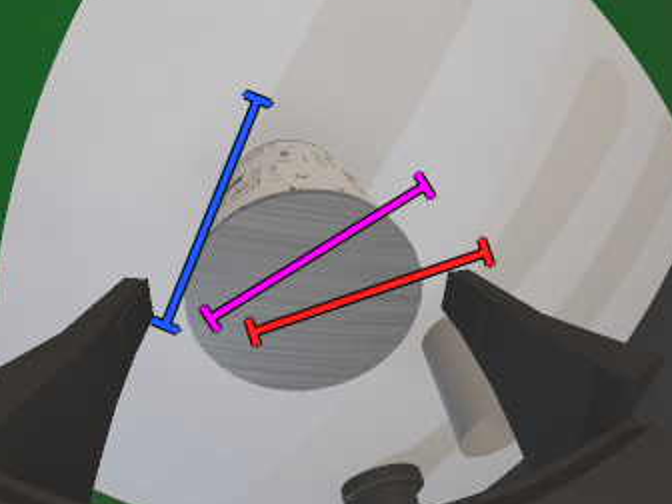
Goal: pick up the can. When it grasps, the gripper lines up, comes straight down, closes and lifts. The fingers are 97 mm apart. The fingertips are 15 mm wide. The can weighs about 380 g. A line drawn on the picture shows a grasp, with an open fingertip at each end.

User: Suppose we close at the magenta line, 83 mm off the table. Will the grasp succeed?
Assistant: Yes.
